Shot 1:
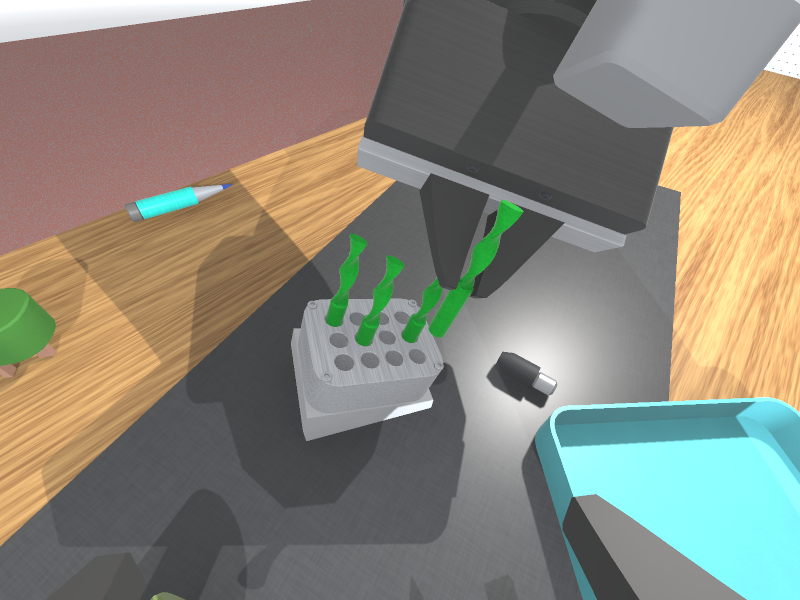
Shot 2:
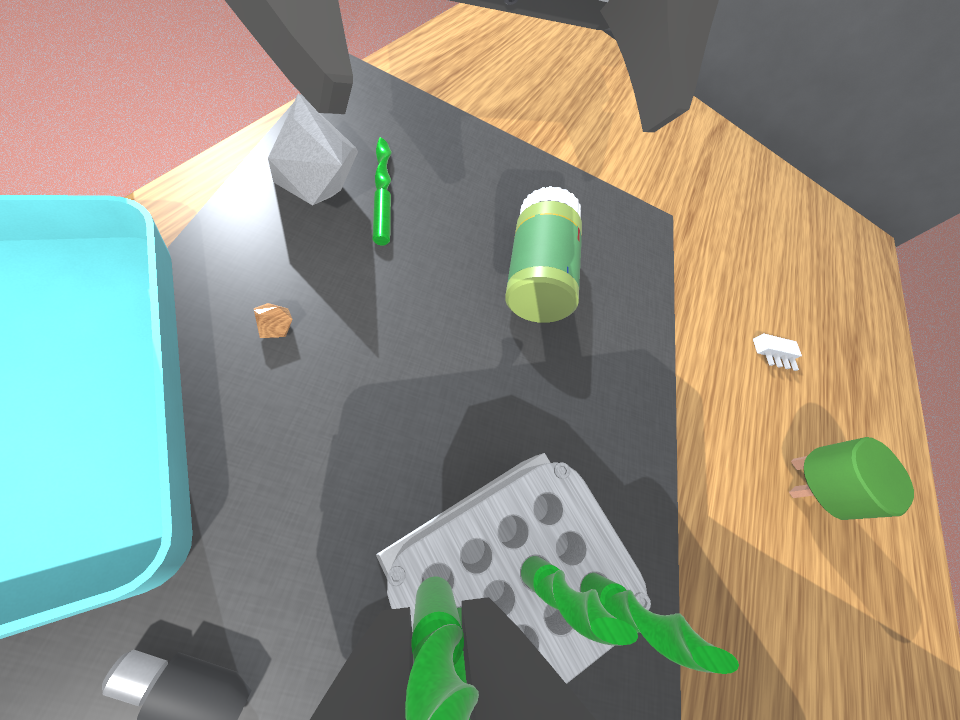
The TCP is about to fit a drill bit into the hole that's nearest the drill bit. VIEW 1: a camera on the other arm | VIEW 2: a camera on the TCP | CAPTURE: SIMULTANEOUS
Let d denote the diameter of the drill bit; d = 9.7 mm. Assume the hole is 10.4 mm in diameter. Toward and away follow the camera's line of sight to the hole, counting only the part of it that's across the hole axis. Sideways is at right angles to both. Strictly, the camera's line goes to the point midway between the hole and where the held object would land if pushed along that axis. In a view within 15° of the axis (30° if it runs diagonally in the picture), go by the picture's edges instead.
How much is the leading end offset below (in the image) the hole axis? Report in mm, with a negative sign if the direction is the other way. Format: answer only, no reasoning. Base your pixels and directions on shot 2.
-1.3
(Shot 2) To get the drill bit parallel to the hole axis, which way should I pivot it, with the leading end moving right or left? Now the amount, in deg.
0.0°
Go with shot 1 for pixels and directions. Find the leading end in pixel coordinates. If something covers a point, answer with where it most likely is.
[436, 331]
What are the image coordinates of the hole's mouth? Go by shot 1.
[417, 355]
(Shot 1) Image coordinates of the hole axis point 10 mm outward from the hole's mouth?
[423, 345]
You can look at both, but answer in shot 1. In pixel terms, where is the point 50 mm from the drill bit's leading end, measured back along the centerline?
[478, 261]
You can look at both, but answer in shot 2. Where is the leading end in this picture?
[434, 596]
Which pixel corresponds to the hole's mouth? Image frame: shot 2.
[437, 581]
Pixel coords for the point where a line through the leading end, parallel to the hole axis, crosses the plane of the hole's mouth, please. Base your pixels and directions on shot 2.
[433, 577]
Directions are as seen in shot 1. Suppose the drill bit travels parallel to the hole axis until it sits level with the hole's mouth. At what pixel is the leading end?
[419, 358]
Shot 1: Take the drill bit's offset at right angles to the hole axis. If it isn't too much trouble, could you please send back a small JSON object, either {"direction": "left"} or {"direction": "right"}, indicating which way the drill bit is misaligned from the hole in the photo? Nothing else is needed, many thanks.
{"direction": "right"}
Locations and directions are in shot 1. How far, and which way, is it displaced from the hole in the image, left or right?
1.9 mm right
